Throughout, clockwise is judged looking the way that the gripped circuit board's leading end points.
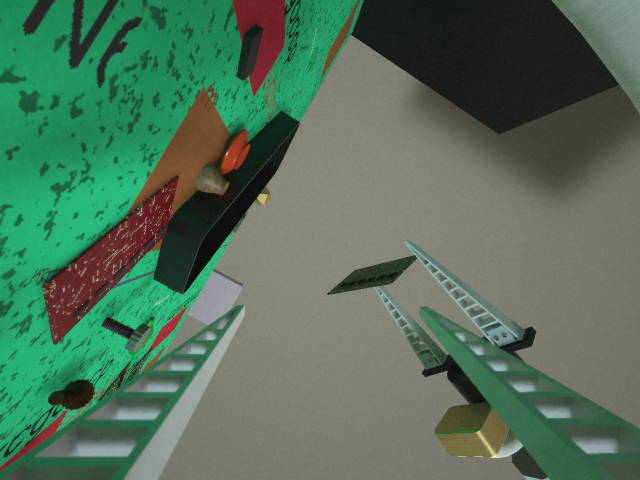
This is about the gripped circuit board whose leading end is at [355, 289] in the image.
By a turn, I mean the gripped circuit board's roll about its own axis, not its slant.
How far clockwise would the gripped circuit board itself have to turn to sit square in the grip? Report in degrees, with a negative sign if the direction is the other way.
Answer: 16
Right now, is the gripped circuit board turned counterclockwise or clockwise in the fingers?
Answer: Counterclockwise
